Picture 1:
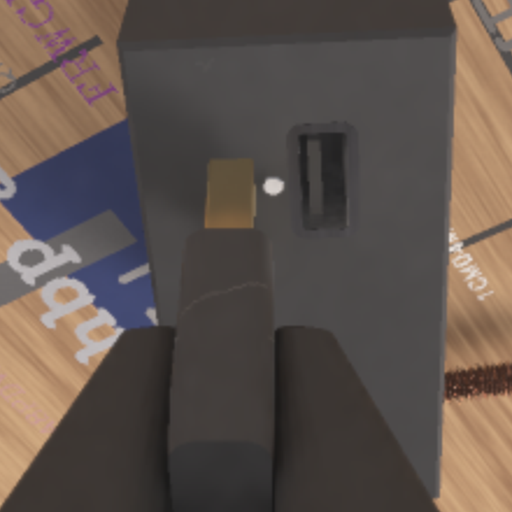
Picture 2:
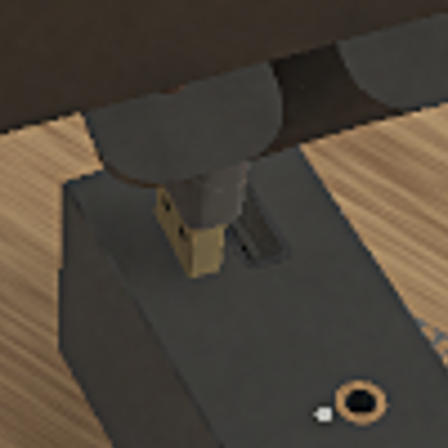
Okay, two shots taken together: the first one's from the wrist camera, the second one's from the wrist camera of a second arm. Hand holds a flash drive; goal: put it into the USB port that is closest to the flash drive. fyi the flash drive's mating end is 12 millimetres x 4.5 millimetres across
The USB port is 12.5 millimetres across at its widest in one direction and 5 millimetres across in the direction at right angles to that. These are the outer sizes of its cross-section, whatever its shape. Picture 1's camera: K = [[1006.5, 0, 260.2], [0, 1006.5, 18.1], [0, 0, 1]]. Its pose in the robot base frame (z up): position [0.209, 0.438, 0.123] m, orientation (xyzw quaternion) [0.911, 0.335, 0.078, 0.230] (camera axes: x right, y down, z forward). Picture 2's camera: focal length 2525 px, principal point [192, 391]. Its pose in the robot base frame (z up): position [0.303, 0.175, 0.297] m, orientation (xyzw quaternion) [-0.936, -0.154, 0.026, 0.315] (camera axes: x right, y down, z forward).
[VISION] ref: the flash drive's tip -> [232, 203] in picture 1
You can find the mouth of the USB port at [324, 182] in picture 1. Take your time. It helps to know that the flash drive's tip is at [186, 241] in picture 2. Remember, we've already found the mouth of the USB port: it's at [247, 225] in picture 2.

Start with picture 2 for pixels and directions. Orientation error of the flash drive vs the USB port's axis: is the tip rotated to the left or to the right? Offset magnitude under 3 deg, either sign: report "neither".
neither
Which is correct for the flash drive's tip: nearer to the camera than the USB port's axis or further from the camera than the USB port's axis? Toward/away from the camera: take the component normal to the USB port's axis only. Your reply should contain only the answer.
nearer
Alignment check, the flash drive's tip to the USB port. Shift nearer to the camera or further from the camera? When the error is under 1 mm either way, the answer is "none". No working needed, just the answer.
further
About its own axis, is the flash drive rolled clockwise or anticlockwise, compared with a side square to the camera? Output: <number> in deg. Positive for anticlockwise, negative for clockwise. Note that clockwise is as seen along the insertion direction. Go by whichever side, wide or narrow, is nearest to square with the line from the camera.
28
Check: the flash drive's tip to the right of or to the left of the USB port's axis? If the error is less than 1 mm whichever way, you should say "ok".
left
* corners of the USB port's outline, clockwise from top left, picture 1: [297, 133], [346, 131], [349, 228], [302, 230]
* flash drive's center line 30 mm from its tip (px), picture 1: [224, 457]
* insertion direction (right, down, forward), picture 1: [0.01, -0.47, 0.88]
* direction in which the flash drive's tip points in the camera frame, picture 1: [0.00, -0.50, 0.86]
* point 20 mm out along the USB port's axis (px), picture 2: [257, 123]
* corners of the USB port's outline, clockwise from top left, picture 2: [210, 198], [243, 187], [285, 252], [251, 263]
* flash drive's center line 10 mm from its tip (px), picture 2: [192, 193]
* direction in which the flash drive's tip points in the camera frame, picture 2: [-0.08, 0.57, 0.82]
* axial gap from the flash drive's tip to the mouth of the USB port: 1.9 mm
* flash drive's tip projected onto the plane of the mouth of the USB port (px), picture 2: [186, 250]
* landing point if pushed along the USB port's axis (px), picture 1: [233, 191]
